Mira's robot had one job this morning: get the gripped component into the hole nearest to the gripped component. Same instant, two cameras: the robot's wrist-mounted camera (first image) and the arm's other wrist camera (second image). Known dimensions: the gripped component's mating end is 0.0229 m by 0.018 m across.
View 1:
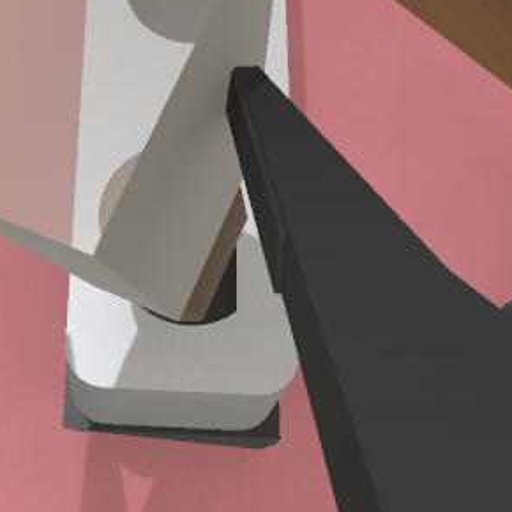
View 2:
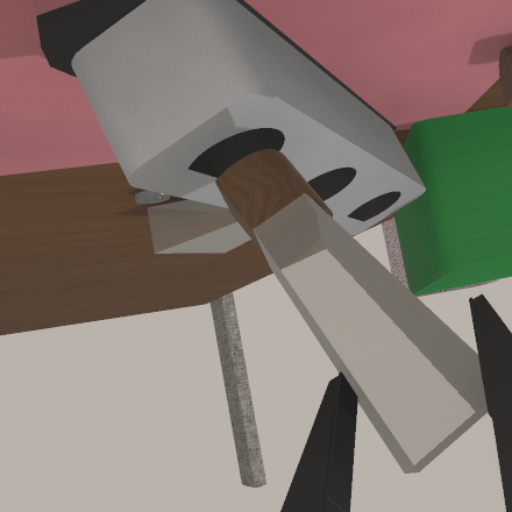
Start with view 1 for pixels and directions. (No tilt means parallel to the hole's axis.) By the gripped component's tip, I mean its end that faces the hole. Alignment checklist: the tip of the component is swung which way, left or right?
right
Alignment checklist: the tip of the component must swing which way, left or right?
left
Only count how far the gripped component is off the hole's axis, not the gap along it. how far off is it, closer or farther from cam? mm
closer, 3.4 mm
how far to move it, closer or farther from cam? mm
farther, 3.4 mm
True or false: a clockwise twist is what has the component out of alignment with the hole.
True
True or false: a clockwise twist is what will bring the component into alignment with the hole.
False
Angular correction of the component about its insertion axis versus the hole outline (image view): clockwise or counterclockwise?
counterclockwise
